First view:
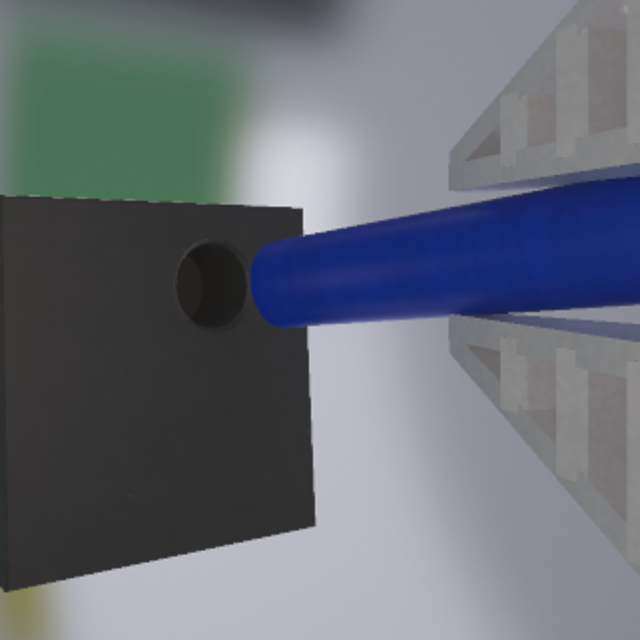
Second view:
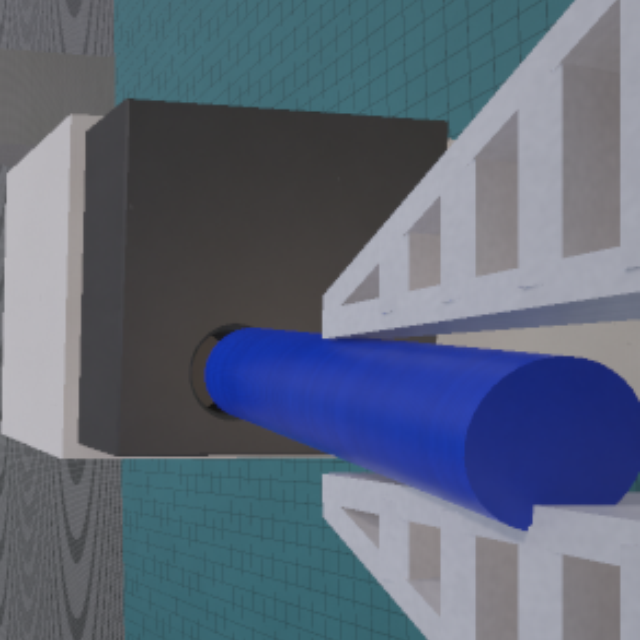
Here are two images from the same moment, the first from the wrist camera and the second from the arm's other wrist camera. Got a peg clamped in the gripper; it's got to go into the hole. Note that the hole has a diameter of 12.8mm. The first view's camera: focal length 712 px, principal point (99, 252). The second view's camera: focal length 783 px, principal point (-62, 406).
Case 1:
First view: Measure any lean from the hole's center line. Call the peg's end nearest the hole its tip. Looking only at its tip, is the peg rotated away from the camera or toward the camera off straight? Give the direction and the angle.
Toward the camera, 9.4°
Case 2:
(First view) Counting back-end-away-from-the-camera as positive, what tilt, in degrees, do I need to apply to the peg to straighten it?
-9.4 degrees
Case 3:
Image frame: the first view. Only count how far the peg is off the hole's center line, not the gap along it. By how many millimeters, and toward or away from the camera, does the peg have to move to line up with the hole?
4 mm toward the camera.
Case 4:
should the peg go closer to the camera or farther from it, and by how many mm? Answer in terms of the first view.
closer to the camera, 4 mm
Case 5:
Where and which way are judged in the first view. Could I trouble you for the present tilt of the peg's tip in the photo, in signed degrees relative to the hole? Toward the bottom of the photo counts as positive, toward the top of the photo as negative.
+4.0°
